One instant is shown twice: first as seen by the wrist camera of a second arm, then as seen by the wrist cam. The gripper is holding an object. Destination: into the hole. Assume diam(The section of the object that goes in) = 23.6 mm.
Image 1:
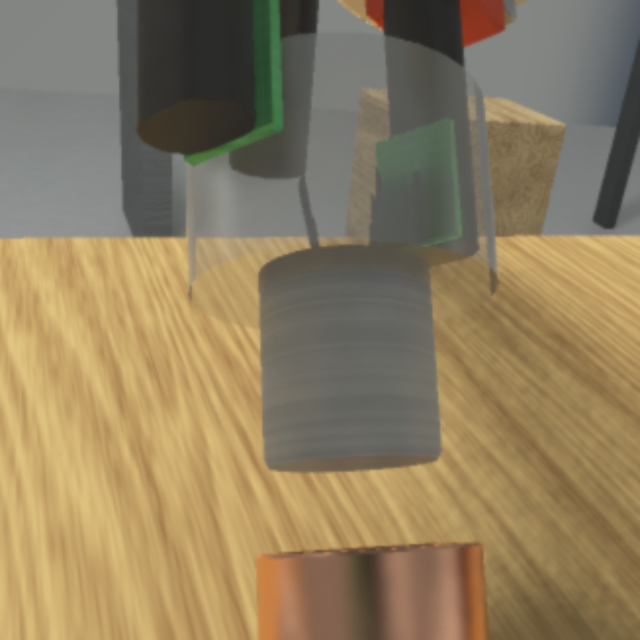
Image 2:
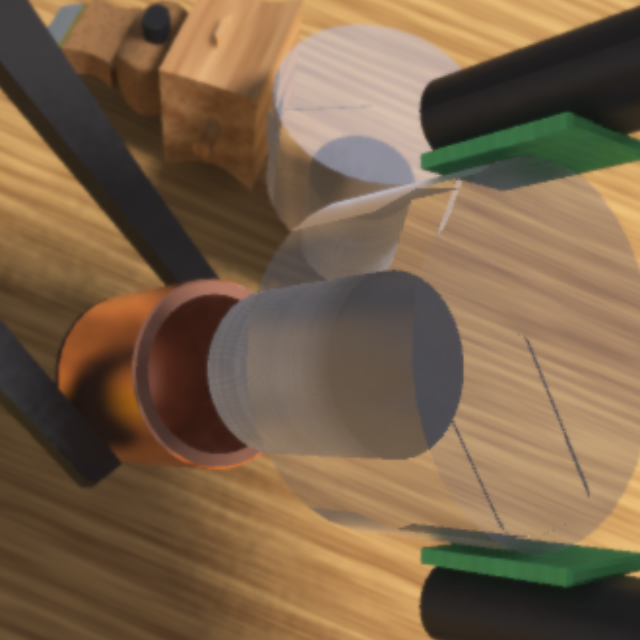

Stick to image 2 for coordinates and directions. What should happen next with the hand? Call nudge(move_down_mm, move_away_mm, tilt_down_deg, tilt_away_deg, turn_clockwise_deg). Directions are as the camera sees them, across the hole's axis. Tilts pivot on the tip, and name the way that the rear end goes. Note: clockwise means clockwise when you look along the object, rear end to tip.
nudge(-0.2, -1.9, 0, 0, 0)
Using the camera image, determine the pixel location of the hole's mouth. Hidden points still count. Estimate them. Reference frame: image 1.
(369, 548)
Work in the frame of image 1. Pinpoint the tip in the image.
(353, 464)
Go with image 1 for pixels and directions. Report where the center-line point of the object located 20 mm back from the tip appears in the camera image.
(346, 318)
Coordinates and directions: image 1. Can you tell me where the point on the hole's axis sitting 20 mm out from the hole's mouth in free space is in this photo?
(362, 395)
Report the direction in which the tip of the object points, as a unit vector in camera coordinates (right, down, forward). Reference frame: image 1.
[0.06, 0.98, -0.18]
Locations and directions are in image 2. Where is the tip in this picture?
(274, 372)
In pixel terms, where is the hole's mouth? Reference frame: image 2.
(220, 374)
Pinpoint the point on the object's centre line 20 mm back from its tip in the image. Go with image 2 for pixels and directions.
(367, 367)
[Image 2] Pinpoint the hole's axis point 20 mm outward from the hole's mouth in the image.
(302, 369)
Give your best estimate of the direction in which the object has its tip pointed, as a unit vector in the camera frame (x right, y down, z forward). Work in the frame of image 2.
[-0.70, 0.00, 0.72]
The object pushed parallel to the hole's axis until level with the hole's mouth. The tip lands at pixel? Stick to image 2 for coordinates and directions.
(231, 375)
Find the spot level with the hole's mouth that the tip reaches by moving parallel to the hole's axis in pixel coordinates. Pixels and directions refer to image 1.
(357, 548)
